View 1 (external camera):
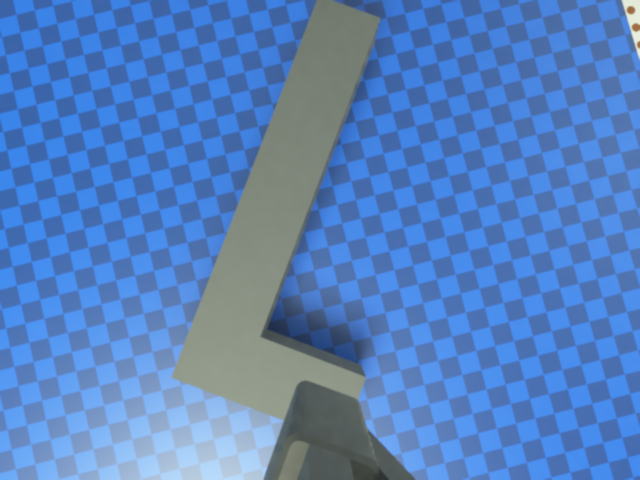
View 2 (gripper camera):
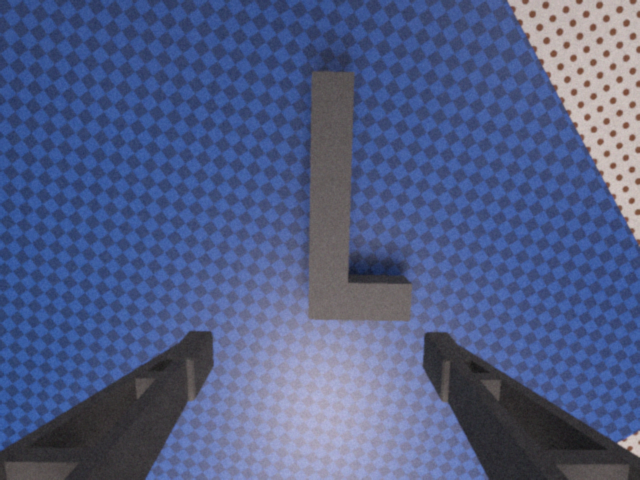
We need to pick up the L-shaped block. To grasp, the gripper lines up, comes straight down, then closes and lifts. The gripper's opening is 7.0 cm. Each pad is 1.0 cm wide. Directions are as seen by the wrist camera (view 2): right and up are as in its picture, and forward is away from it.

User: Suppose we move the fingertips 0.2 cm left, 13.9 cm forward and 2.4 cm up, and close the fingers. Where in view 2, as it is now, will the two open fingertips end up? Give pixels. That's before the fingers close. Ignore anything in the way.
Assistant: [267, 257] and [365, 258]

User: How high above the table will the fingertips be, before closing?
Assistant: 1.2 cm

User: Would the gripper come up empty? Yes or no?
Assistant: No

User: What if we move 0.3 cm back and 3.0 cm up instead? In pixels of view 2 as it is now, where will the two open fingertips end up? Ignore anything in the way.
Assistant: [210, 258] and [425, 260]

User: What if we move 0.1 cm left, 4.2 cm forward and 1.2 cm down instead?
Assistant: [238, 349] and [395, 350]

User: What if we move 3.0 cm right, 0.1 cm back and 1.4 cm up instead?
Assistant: [302, 306] and [512, 307]

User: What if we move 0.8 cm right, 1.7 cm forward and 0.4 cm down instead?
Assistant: [247, 345] and [432, 346]
